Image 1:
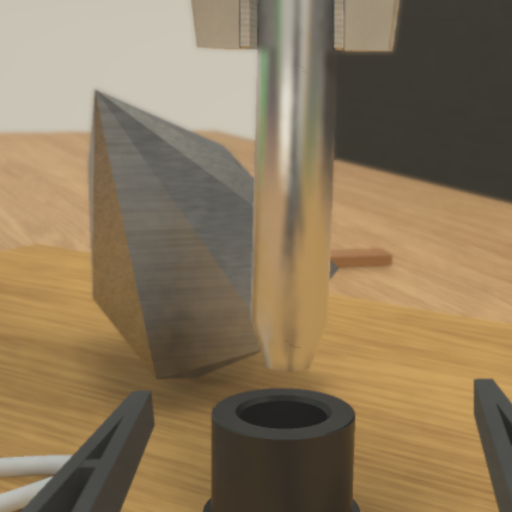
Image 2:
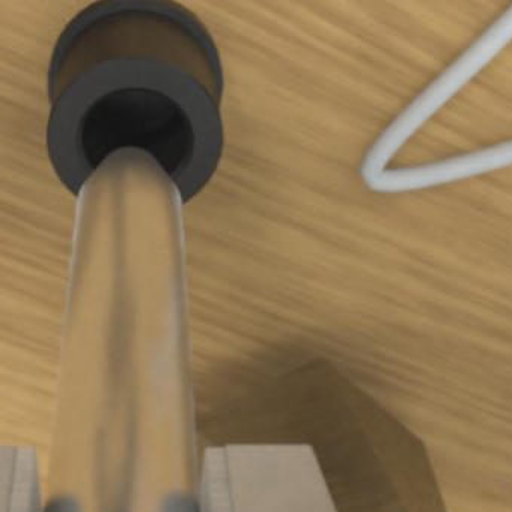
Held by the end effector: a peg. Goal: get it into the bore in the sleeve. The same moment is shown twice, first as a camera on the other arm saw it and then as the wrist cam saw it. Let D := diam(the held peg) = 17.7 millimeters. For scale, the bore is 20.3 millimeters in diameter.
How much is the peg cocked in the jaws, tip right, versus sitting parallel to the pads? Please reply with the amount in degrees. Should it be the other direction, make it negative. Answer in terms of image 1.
-1
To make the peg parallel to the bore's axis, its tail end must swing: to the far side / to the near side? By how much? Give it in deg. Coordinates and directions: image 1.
3 degrees to the near side
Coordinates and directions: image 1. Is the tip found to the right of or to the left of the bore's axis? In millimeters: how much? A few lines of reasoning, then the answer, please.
Tip at (287, 364), bore at (283, 411)
Gap along the axis ≈ 11.3 mm
Pushed straight in, it lands at (287, 411)
Its miss has a component of 3.3 px right
Scale that way ≈ 4.29 px/mm
Offset = 3.3 / 4.29 = 0.8 mm
So: 0.8 mm right
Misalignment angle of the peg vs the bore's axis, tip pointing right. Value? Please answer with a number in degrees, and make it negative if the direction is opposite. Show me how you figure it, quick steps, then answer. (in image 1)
Tip at (287, 364)
50 mm back along its center line: (294, 146)
If it were straight, that would be at (292, 147)
The difference has a component of 2.6 px right
At about 4.54 px/mm, that's 2.6 / 4.54 = 0.6 mm
Its tail end leans asin(0.6 / 50) = 1° that way, so its tip points left
So: -1
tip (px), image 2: (130, 173)
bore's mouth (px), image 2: (134, 143)
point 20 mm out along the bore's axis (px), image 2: (134, 198)
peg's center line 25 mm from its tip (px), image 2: (127, 259)
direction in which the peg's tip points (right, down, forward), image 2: [0.02, -0.66, 0.75]
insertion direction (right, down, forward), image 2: [0.02, -0.62, 0.79]
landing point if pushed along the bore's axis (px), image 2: (130, 143)
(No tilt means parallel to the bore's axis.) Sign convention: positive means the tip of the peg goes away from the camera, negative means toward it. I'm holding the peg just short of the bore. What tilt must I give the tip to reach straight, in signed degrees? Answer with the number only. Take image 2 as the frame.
3
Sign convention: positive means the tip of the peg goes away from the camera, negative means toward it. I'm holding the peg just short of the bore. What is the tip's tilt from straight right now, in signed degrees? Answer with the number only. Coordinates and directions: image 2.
-3
